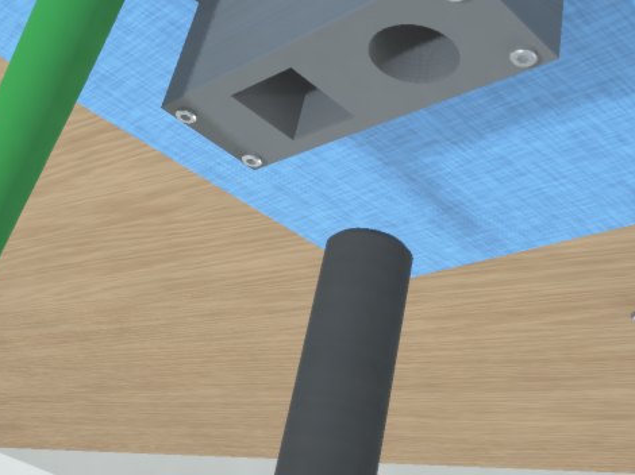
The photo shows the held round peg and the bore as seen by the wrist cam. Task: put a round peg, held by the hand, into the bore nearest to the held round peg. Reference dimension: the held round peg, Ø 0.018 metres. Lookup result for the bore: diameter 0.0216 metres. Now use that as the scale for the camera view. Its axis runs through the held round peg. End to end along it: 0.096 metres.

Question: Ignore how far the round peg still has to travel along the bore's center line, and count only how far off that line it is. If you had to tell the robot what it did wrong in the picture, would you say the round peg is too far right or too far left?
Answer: I'd say it's too far left.
